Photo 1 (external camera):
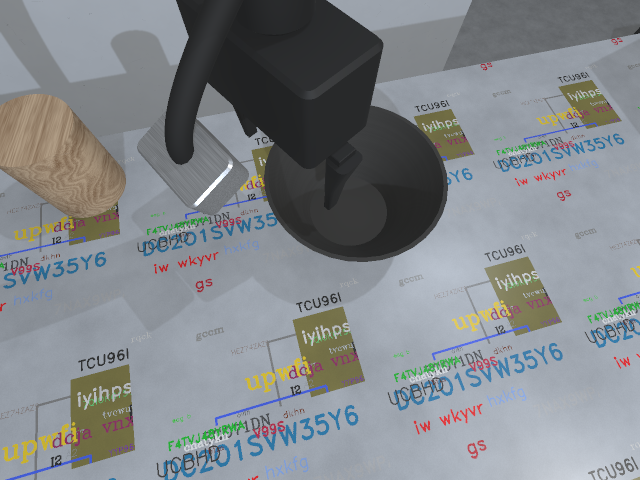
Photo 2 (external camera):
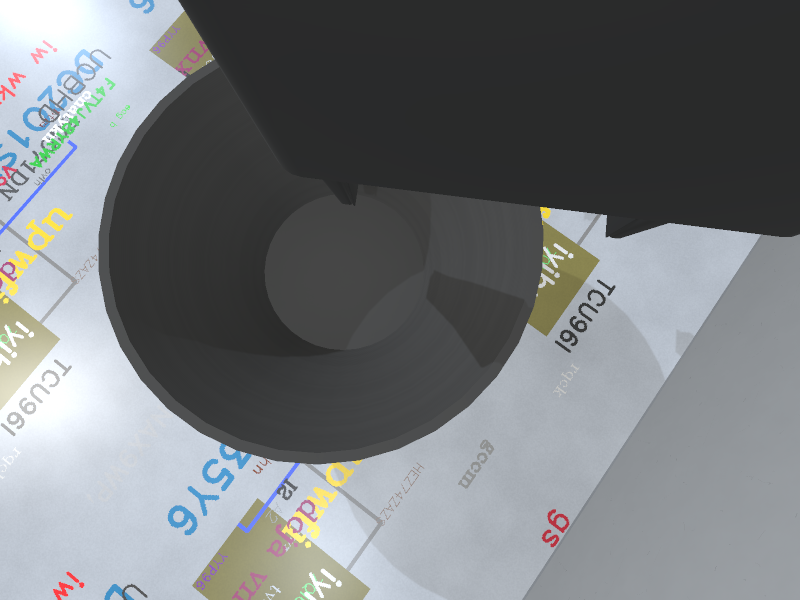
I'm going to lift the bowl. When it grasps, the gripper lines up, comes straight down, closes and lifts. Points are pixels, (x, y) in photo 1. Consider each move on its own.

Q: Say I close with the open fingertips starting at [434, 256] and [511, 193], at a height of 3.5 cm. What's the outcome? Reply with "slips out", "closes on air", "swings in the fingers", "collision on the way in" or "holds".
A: closes on air

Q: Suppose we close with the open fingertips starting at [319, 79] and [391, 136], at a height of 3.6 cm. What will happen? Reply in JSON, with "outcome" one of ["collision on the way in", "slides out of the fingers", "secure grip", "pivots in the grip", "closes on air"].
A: {"outcome": "collision on the way in"}
